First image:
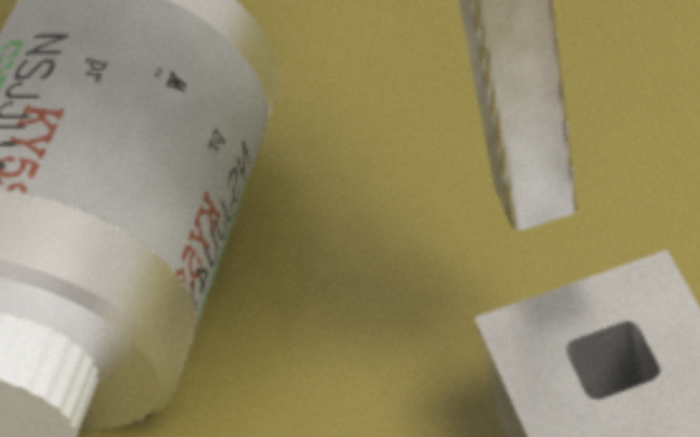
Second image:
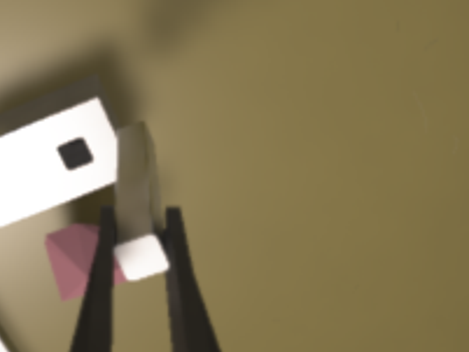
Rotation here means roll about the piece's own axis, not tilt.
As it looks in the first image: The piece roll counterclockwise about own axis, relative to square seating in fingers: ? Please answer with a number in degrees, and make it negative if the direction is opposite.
22.2
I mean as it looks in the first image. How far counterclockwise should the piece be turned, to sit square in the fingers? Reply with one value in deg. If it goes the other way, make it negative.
-22.2
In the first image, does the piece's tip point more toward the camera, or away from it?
away
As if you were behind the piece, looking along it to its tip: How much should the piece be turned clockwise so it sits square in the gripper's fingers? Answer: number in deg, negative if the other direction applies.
22.2
